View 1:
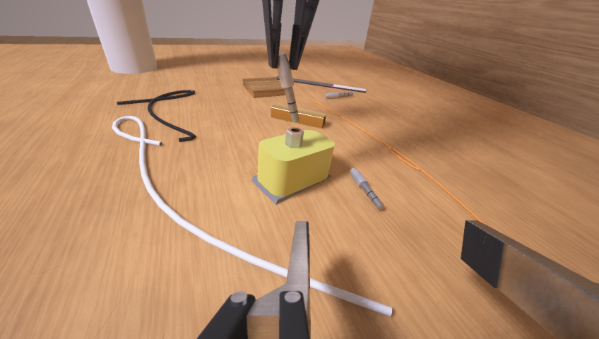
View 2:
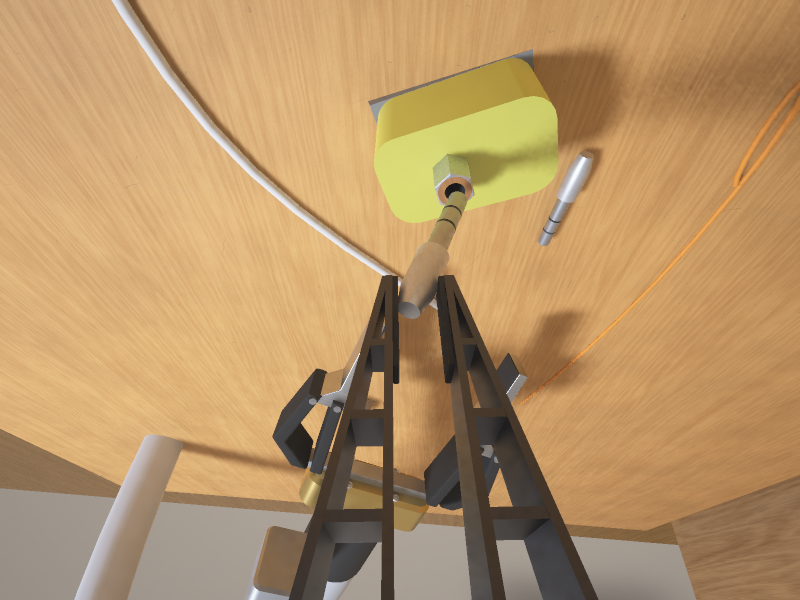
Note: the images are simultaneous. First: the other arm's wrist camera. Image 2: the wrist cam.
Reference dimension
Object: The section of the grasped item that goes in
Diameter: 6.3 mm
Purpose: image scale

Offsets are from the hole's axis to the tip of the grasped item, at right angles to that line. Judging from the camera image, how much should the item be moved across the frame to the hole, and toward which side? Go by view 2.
0.9 mm toward the left
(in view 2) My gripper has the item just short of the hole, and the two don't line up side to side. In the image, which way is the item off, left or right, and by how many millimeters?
Right, 0.9 mm
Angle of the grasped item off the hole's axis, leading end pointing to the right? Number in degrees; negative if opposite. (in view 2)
18
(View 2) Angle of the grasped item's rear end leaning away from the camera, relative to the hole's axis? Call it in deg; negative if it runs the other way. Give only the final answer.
-6
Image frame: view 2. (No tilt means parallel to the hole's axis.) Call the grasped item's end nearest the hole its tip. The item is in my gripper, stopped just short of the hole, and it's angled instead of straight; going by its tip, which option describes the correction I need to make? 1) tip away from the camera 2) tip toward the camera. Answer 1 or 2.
2
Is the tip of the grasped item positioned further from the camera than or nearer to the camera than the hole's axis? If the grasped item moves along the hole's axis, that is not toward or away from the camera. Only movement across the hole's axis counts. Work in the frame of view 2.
nearer
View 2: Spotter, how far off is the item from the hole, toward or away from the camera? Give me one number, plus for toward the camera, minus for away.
+1.8 mm
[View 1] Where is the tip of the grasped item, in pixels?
(296, 121)
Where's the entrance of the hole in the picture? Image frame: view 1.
(295, 130)
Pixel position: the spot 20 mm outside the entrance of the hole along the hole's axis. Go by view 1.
(298, 106)
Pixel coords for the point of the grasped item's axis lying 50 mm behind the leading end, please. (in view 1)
(281, 56)
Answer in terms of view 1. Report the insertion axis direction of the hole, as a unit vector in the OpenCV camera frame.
[-0.13, 0.83, 0.54]
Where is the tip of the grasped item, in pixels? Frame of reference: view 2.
(458, 198)
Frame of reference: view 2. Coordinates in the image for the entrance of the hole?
(454, 192)
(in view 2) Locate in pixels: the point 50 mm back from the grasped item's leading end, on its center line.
(410, 305)
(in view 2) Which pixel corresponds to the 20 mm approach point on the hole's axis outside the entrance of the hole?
(460, 228)
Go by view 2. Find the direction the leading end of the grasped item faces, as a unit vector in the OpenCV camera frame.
[0.34, -0.70, 0.63]
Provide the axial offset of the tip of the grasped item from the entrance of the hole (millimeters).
6.8 mm
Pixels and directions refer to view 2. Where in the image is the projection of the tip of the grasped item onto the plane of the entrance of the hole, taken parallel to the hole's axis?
(456, 187)
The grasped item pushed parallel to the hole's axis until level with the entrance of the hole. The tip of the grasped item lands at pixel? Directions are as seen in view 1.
(295, 129)
